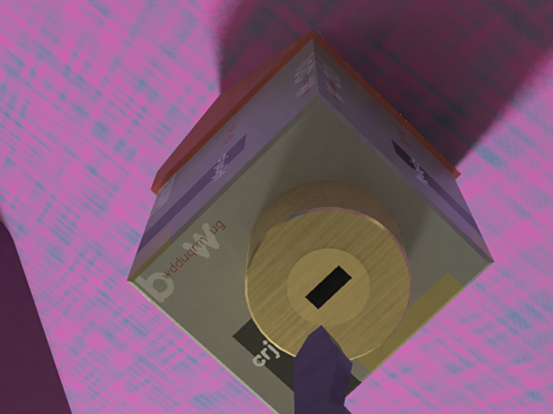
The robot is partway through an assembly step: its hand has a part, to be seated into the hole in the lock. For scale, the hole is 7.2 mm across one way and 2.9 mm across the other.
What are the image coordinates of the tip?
[321, 336]
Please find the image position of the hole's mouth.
[328, 287]
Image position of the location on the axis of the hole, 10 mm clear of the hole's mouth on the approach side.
[331, 316]
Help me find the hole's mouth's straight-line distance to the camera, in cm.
16.5 cm
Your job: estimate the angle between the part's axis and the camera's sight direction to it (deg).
26°
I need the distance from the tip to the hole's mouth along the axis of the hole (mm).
37.2 mm
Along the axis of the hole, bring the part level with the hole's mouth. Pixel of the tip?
[313, 221]
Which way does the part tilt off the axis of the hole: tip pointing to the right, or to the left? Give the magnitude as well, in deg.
0°
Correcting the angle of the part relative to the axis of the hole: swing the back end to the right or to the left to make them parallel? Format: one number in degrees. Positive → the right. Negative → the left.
0
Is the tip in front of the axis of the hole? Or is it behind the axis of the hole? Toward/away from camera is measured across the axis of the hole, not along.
in front
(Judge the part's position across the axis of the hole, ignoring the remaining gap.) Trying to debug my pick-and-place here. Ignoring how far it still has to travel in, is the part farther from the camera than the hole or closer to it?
Closer
